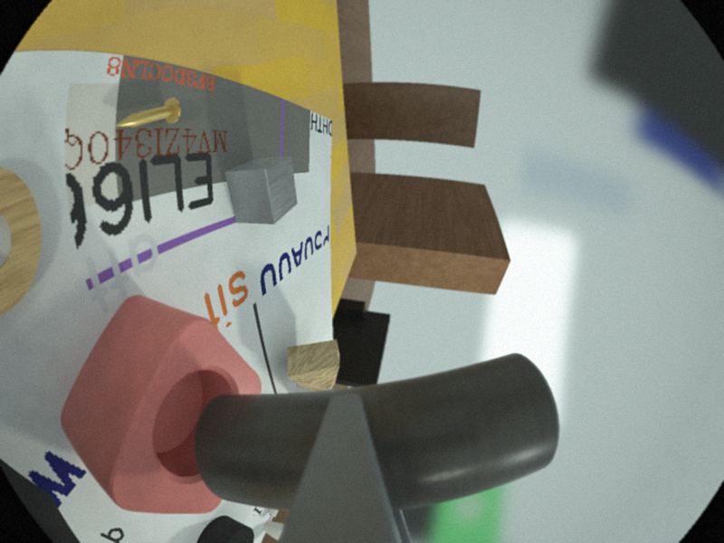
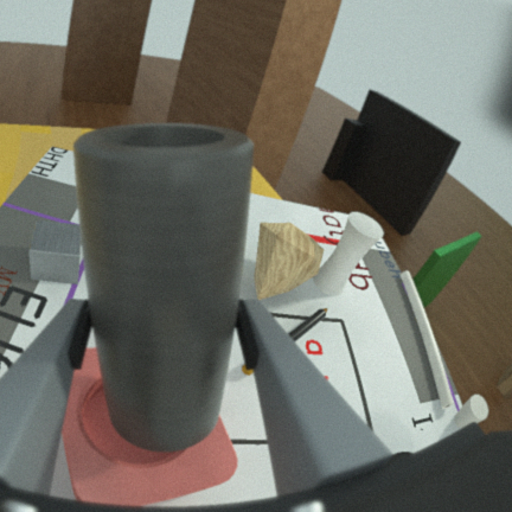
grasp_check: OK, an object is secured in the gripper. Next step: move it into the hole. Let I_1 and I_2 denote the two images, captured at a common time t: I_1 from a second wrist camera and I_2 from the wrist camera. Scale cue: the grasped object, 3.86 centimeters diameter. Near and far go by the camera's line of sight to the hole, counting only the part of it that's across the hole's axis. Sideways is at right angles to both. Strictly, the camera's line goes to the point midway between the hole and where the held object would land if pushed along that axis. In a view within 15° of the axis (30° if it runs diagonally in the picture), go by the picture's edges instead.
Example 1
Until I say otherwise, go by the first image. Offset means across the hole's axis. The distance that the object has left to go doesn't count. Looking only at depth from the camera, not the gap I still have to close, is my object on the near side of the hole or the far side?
It's on the far side.

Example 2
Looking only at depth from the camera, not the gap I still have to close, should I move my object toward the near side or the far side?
Toward the near side.
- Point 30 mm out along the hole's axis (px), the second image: (153, 383)
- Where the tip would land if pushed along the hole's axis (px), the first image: (213, 437)
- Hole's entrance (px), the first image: (203, 428)
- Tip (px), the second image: (164, 406)
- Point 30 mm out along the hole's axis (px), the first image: (282, 464)
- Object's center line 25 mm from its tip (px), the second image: (164, 363)
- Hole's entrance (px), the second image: (138, 412)
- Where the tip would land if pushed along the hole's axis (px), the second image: (159, 413)
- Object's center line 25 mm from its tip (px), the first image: (300, 452)

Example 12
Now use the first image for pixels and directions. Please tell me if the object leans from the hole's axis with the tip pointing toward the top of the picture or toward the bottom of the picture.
Down
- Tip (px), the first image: (233, 448)
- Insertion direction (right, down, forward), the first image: [-0.98, -0.12, 0.18]

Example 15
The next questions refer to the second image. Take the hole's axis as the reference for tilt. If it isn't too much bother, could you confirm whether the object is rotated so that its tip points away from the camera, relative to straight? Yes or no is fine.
No

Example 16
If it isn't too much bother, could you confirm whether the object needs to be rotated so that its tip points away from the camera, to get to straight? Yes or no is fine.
Yes
